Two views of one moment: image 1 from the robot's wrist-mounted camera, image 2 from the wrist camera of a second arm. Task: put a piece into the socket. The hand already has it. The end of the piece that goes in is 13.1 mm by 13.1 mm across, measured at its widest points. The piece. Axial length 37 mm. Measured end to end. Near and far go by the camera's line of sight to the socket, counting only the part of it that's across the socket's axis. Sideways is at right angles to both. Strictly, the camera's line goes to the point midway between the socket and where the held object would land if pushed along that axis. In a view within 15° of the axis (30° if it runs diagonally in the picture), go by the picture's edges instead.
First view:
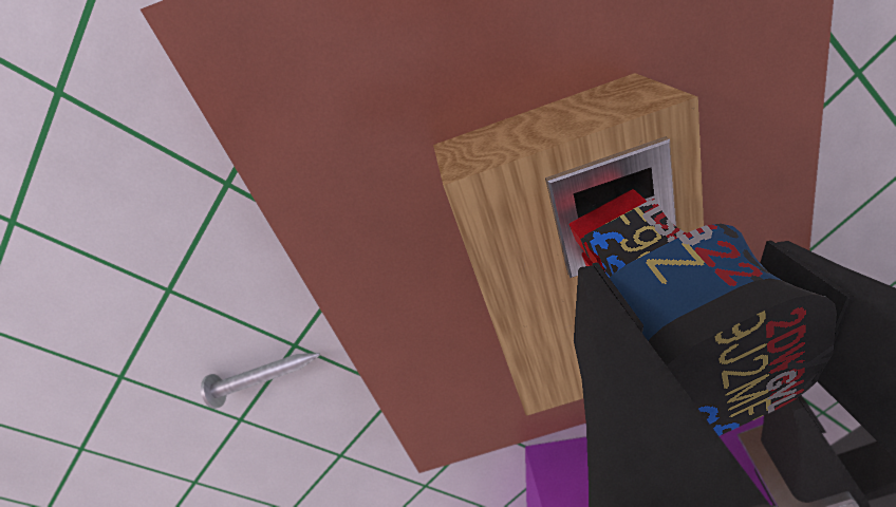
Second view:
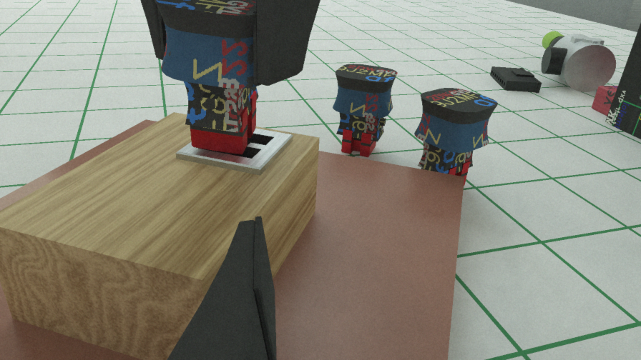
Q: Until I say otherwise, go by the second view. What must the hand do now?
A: Swing the piece's rear end 9 deg away from the viewer, pivoting on its tip. Roll it 10 deg clockwise, as seen from its rear end. Move the piece 3.2 mm to the right. Then push it straight in.
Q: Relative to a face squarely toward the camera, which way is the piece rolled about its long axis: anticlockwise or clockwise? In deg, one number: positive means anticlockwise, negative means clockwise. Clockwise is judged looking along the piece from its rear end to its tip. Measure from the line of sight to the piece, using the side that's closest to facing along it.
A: -18
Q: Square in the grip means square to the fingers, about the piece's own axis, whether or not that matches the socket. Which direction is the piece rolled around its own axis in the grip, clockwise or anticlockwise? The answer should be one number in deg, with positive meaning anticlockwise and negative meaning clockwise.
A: 23
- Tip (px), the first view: x=607, y=230
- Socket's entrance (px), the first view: x=617, y=214
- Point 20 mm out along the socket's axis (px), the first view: x=669, y=269
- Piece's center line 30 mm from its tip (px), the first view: x=710, y=342
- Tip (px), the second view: x=225, y=138
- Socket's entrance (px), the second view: x=237, y=142
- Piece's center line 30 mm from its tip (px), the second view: x=221, y=24
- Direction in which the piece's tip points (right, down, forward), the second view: [-0.09, 0.80, 0.59]
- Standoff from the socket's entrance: 1.4 mm
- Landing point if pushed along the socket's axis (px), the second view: x=225, y=143
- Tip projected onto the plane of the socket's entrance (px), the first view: x=605, y=226
